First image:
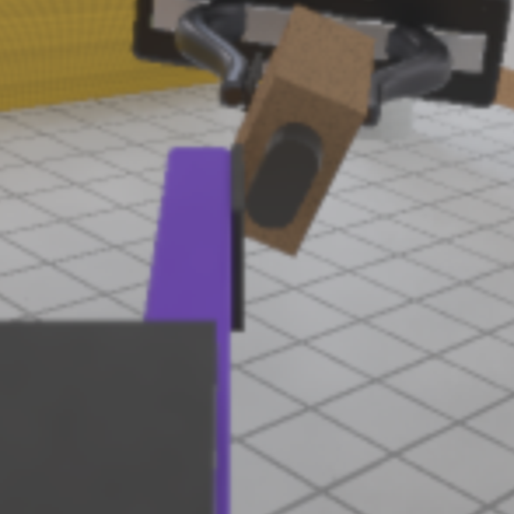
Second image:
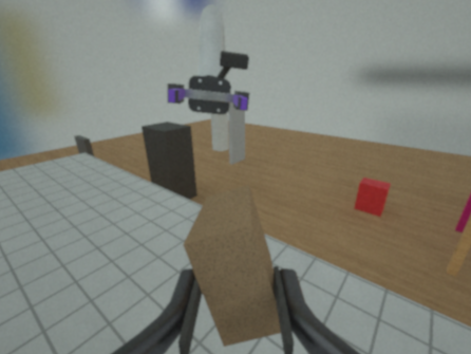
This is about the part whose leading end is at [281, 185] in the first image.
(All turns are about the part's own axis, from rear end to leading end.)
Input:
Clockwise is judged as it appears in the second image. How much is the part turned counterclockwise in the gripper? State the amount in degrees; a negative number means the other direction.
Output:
16.8
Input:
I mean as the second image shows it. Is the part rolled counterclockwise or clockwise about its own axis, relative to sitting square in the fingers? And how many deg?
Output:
Counterclockwise, 16.8°
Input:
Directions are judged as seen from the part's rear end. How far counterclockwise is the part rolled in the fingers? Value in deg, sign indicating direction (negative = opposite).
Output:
16.8
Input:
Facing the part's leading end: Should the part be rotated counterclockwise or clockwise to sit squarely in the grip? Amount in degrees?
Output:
Counterclockwise, 16.8°
